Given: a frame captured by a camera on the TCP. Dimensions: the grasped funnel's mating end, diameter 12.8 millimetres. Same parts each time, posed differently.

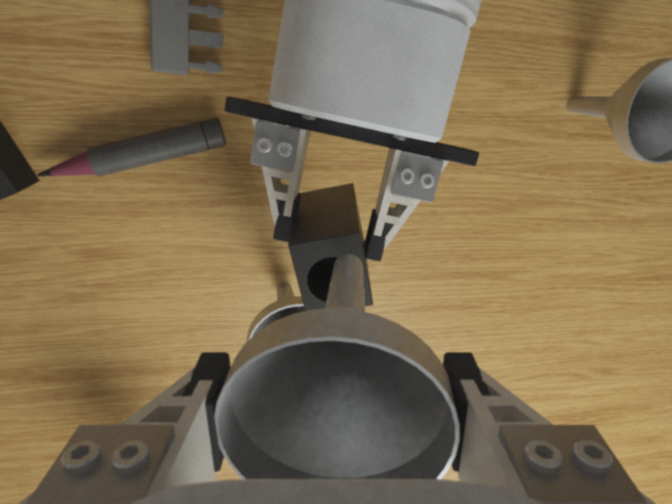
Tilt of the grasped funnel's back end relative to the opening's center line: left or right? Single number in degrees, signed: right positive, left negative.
-3
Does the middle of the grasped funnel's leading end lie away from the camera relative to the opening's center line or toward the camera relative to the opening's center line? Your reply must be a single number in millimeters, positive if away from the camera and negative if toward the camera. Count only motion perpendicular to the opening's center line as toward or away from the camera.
-10.0
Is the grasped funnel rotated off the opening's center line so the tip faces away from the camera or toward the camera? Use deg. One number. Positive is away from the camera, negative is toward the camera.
-3
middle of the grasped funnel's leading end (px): (348, 267)
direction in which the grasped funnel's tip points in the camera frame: [0.06, -0.44, 0.90]

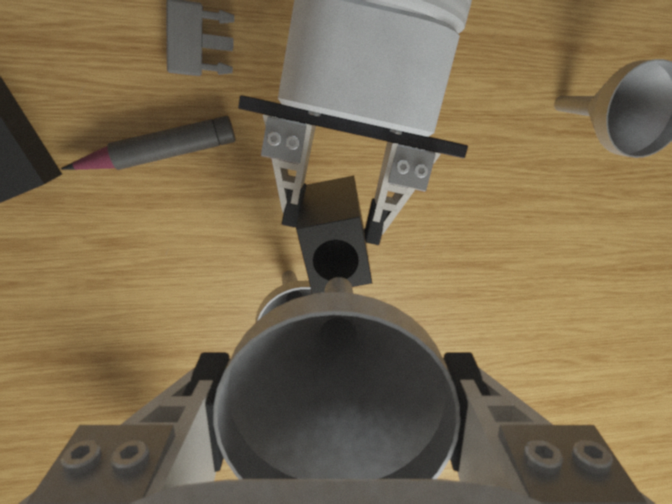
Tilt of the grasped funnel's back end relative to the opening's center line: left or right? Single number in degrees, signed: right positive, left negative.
-1
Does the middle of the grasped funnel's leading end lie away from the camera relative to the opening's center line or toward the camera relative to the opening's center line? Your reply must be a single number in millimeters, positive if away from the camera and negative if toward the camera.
-1.9
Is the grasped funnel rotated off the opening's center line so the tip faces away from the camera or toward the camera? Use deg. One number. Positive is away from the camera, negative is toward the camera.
7
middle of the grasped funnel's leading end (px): (338, 290)
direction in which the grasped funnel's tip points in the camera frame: [0.01, -0.29, 0.96]

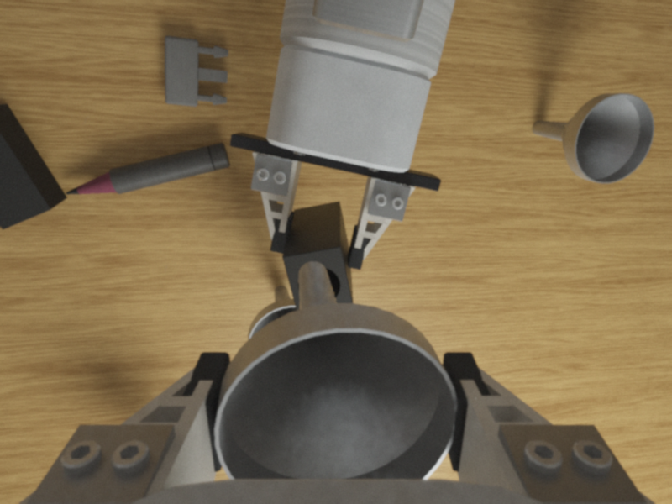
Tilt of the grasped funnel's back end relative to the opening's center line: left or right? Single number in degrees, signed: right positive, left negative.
7
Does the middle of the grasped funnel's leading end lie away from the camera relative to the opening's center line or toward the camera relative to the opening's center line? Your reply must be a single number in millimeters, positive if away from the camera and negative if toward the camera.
-27.0
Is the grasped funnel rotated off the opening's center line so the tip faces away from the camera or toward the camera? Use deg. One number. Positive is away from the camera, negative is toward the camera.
1
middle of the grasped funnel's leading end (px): (312, 274)
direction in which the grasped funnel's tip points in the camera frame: [-0.12, -0.39, 0.91]

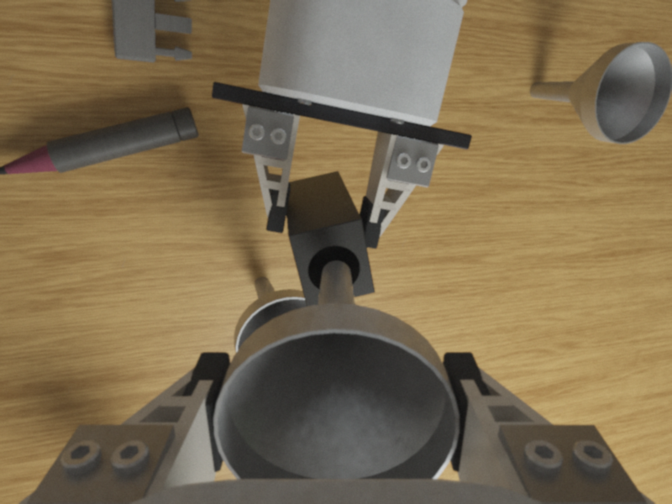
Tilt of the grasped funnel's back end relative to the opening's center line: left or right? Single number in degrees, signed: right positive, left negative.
-7
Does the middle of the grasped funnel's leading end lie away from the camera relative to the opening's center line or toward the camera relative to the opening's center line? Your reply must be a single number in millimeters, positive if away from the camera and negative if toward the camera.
-1.8
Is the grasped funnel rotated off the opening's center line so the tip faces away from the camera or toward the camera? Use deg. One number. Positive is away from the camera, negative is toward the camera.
2
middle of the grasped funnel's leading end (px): (336, 273)
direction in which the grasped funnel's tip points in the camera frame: [0.00, -0.40, 0.92]

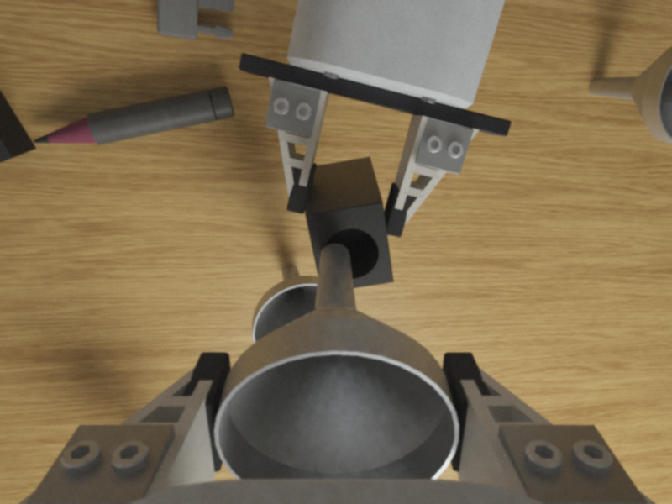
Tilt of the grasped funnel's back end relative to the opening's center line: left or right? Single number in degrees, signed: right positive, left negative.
0
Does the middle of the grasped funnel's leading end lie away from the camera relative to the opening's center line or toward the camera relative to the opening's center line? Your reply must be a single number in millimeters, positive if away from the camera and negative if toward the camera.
-0.7
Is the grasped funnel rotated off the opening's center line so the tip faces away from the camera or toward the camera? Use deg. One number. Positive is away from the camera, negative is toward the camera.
-7
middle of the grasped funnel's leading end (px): (335, 255)
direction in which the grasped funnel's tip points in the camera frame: [-0.01, -0.51, 0.86]

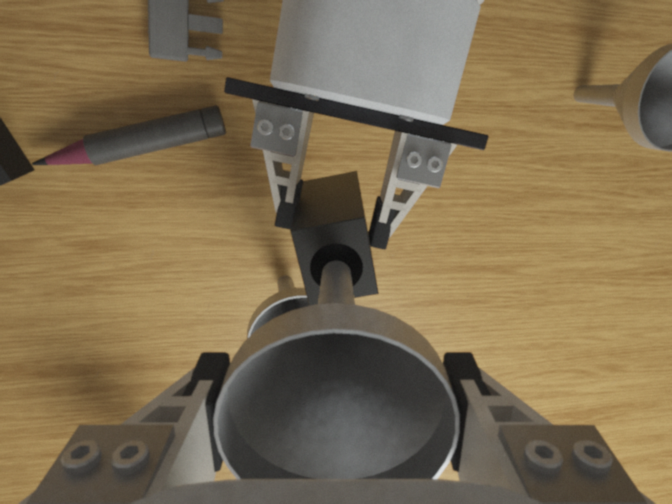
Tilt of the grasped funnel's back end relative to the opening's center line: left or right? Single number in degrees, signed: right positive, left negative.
0
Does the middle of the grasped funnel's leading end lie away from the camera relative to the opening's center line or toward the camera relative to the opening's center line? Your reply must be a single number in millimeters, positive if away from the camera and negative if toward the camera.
0.0
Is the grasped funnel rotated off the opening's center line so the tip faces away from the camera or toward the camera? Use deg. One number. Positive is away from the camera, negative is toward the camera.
0
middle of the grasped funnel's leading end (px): (336, 273)
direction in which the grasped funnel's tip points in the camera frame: [0.00, -0.40, 0.92]

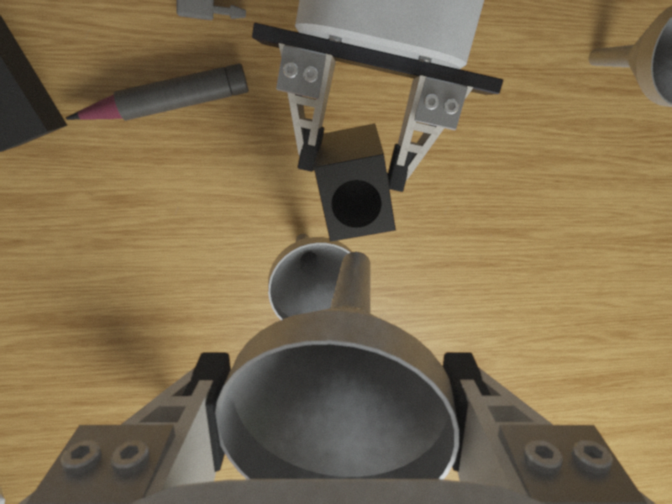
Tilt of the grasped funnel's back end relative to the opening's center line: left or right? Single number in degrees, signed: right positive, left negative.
-4
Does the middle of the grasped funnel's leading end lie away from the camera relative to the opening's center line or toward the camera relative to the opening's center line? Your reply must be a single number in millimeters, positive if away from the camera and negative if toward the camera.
13.9
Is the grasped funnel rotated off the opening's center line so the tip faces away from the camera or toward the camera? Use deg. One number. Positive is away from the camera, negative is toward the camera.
-3
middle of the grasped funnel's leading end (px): (356, 264)
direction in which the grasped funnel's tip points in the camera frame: [0.10, -0.46, 0.88]

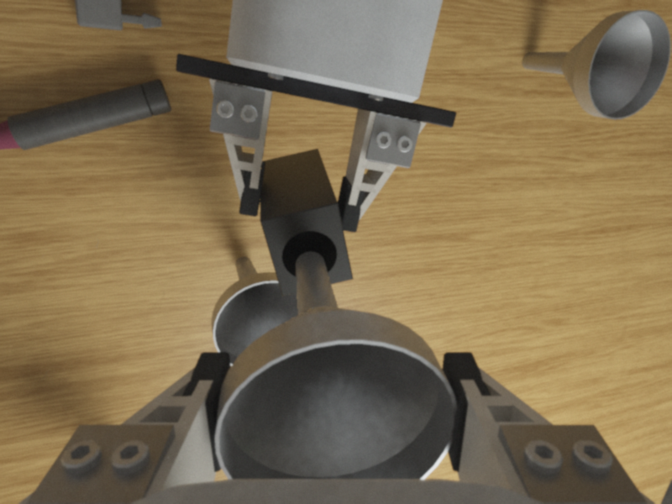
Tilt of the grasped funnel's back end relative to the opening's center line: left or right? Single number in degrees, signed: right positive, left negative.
0
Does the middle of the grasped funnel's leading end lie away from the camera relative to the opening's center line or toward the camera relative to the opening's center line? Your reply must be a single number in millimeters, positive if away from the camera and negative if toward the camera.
2.2
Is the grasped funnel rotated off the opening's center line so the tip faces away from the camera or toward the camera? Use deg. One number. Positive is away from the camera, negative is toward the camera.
0
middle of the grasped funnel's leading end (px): (310, 264)
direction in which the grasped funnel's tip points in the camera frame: [-0.13, -0.46, 0.88]
